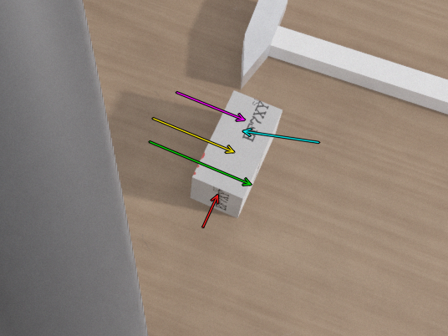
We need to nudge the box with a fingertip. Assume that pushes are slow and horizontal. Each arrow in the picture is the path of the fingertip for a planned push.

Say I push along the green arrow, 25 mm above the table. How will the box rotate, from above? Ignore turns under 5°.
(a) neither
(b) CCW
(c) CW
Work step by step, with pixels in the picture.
The push goes from (149, 141) to (250, 184).
In the picture, it goes mostly right.
The center of mass is at (235, 154). Projected to the push's height, it's at (236, 150).
The push's line passes below the center of mass.
Pushing right, below the center of mass, turns it counterclockwise.
Answer: b
